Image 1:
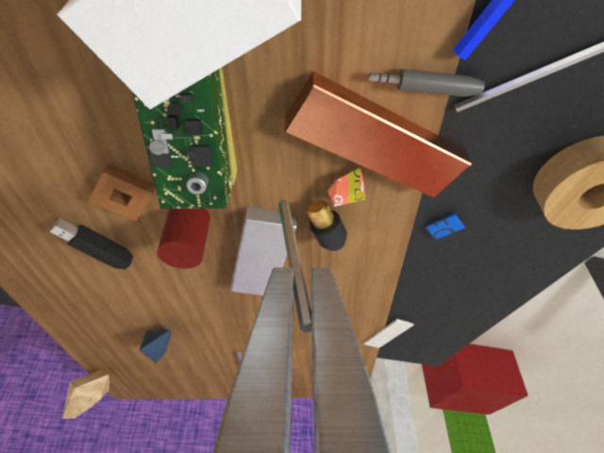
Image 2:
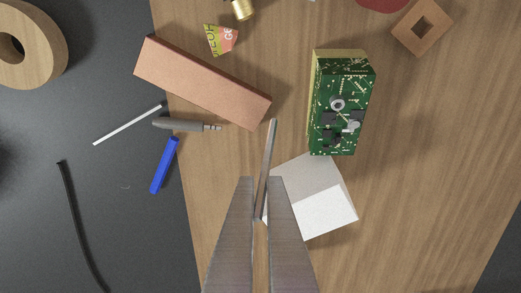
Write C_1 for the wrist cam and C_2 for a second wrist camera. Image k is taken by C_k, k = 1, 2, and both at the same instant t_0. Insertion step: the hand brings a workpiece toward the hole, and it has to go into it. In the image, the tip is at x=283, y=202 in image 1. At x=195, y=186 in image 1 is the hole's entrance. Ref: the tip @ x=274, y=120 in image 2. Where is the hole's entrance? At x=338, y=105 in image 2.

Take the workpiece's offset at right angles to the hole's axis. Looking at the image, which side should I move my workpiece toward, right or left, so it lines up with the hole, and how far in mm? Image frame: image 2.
Right, 38 mm
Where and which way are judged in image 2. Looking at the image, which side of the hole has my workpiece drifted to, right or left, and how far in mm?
Left, 38 mm
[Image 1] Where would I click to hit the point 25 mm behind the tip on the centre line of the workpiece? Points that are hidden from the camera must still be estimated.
x=290, y=240
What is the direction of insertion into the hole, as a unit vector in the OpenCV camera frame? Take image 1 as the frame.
[0.00, -0.60, 0.80]
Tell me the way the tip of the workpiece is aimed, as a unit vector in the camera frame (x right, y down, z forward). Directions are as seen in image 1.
[-0.14, -0.58, 0.80]
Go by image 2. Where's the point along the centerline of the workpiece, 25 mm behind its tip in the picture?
x=268, y=150
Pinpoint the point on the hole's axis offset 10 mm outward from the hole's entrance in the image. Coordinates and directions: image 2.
x=341, y=115
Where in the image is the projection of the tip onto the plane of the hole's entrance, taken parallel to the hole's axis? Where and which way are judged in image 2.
x=273, y=106
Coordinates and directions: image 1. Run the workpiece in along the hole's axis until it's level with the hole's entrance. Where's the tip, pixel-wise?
x=284, y=185
